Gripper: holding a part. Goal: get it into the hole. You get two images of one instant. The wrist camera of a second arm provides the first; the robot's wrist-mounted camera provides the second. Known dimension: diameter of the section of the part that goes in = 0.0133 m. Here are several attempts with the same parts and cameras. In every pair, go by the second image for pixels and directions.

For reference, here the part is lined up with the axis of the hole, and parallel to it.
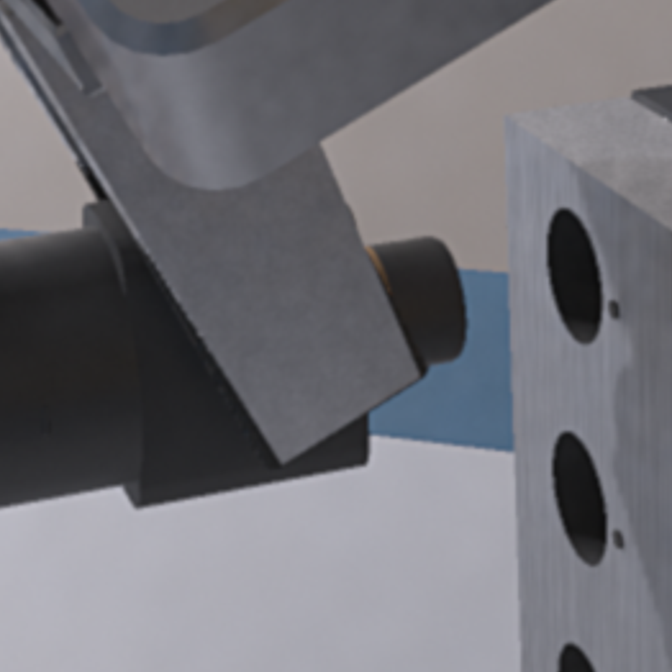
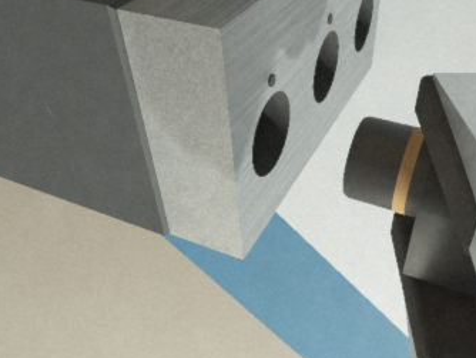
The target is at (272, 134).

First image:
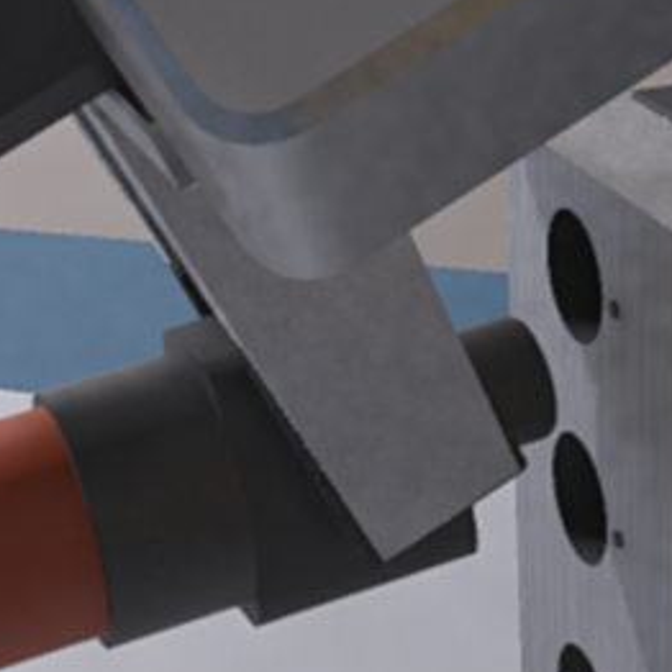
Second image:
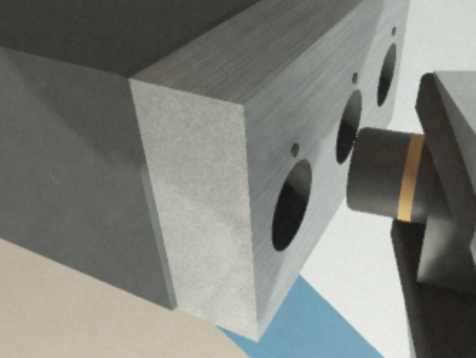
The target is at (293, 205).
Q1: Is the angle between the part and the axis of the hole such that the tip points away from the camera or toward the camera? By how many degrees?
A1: Toward, 3°

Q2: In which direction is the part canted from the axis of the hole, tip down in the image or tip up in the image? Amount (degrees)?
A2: Down, 6°

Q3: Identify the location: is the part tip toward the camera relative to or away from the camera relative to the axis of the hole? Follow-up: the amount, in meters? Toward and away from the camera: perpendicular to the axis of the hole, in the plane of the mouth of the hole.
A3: Away, 0.005 m
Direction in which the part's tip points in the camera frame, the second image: [-0.95, -0.17, 0.28]
